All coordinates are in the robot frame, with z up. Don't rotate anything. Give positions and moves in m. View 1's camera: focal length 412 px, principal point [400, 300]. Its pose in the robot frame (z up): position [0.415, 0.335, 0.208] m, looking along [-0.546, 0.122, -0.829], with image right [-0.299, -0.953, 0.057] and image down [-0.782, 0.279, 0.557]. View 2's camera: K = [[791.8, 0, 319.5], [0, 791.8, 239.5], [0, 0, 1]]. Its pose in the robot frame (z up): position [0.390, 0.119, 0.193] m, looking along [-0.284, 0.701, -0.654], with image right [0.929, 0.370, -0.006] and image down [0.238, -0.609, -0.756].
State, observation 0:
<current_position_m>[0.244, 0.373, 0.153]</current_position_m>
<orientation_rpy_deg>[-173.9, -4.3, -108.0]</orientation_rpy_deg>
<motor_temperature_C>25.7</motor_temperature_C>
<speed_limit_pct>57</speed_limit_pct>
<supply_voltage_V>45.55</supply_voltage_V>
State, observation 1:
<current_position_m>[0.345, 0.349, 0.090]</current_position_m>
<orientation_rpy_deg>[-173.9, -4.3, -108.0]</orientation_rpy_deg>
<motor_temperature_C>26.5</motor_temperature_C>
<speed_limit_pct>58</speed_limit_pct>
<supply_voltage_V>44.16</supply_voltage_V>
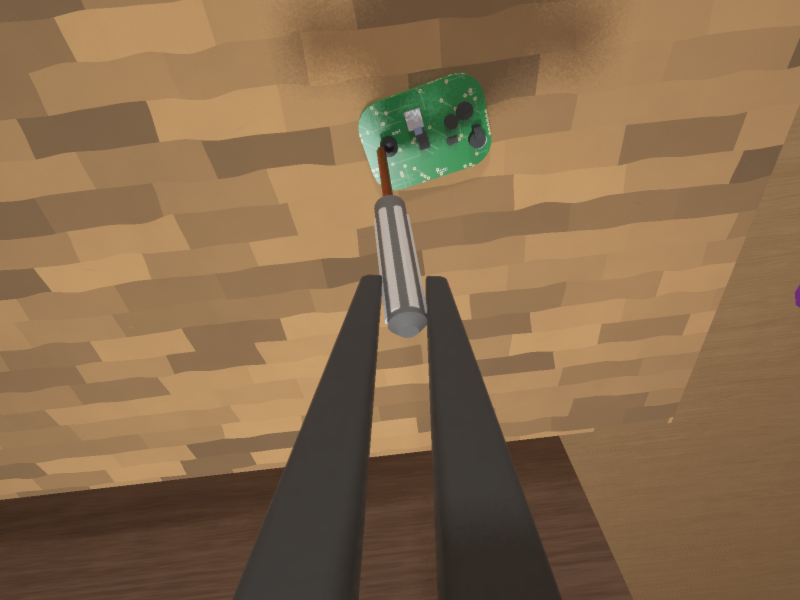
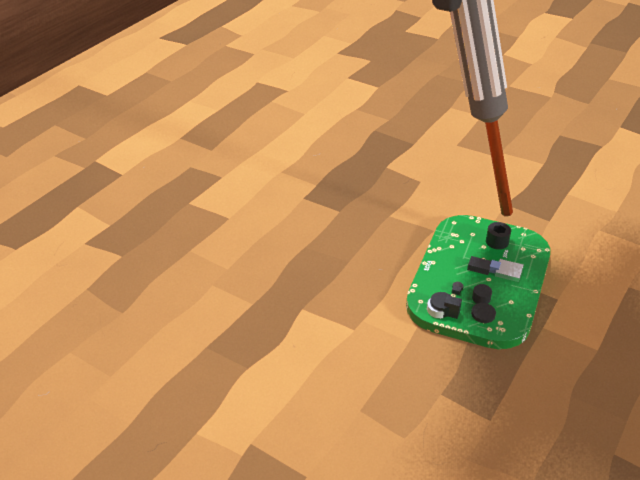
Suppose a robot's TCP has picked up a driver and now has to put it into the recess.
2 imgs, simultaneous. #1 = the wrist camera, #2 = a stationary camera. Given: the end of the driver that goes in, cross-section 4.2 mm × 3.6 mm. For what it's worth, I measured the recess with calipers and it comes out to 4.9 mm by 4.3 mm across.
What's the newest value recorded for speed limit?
58%

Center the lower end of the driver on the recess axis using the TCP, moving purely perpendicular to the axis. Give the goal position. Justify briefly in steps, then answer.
Now at [0.345, 0.349, 0.090]
Move by [-0.001, -0.004, 0.000]
x: 0.345 - 0.001 = 0.344
y: 0.349 - 0.004 = 0.345
z: 0.090 + 0.000 = 0.090
So: [0.344, 0.345, 0.090]

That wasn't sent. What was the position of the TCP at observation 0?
[0.244, 0.373, 0.153]

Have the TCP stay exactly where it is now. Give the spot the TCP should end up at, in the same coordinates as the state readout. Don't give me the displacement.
[0.345, 0.349, 0.090]
